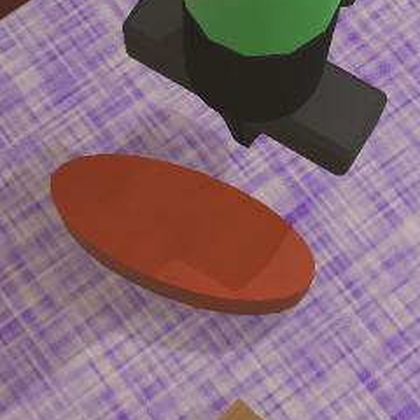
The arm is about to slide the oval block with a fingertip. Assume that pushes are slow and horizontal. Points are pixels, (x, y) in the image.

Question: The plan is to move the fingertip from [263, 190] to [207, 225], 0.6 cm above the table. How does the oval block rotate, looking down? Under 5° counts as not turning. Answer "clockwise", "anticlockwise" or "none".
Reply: none
